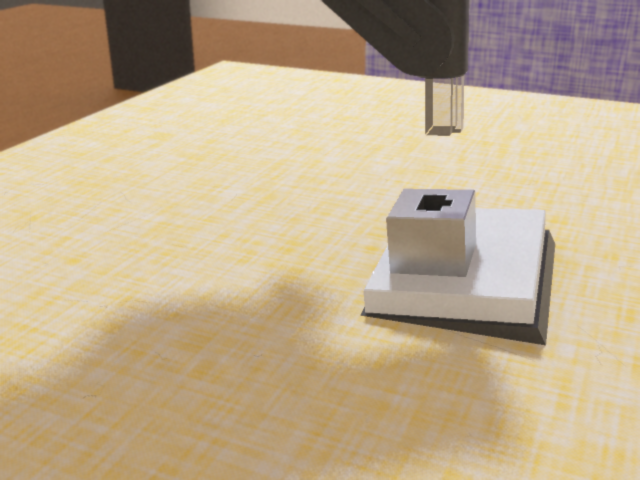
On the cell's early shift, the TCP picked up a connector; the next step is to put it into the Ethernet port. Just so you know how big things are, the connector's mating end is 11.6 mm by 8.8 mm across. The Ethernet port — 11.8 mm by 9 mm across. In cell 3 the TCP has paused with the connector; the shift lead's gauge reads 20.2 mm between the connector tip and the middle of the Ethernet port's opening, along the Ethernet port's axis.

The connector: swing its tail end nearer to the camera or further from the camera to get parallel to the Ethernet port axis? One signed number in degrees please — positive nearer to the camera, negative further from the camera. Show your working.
If it were straight, the connector would be seen about 73° from end-on
It's seen about 77° from end-on
Its tail end leans 77 - 73 = 4° further from the camera, so its tip points nearer to the camera
Final answer: 4

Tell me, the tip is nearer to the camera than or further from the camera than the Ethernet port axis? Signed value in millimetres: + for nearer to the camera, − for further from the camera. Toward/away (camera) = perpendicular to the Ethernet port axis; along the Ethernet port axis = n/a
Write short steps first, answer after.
Tip at [441, 130], Ethernet port at [431, 202]
Gap along the axis ≈ 20.2 mm
Pushed straight in, it lands at [444, 201]
Its miss has a component of 0.9 px further from the camera
Scale that way ≈ 1.35 px/mm
Offset = 0.9 / 1.35 = 0.7 mm
Final answer: -0.7
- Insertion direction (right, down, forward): [0.10, 0.91, 0.41]
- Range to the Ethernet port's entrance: 21.5 cm
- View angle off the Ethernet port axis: 68°
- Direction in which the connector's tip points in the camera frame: [0.06, 0.93, 0.36]
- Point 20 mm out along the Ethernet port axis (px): [428, 133]
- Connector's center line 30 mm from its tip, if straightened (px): [437, 15]
